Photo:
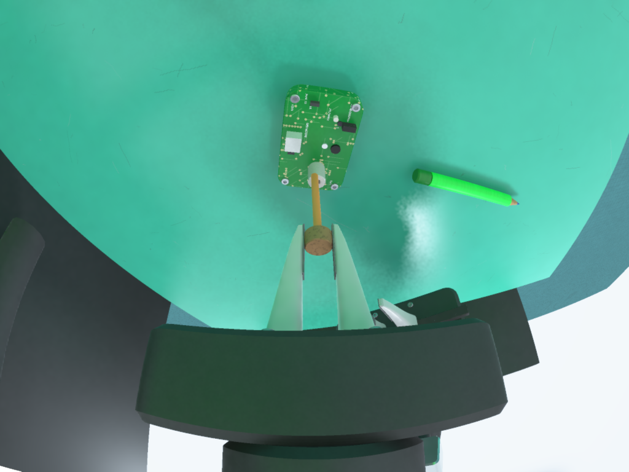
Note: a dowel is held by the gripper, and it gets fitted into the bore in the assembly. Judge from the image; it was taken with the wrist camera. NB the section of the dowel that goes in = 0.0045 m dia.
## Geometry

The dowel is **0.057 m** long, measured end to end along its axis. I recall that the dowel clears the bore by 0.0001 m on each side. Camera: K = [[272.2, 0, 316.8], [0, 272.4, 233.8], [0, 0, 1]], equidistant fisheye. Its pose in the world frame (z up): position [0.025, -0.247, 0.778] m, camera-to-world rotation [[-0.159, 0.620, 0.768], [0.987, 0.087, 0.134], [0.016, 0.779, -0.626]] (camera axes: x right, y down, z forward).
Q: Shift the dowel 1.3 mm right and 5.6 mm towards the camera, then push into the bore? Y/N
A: No. That move goes the wrong way. Shift the dowel 1.3 mm right and 5.6 mm away from the camera. Then guide it straight in.

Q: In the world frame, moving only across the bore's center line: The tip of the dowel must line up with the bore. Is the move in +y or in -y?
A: +y

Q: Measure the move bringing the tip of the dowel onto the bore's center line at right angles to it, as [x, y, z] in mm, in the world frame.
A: [5.3, 2.3, 0.0]

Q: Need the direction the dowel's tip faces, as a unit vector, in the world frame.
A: [0.03, -0.02, -1.00]

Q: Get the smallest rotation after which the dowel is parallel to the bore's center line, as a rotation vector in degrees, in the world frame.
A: [1, 1, 0]
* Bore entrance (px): [316, 182]
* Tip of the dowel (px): [314, 175]
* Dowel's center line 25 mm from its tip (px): [316, 202]
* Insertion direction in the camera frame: [-0.02, -0.78, 0.63]
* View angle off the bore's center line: 40°
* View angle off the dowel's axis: 38°
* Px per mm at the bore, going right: 1.6
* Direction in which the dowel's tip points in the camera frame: [-0.04, -0.77, 0.64]
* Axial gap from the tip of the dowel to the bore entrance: 0.2 mm
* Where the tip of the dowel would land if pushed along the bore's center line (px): [314, 175]
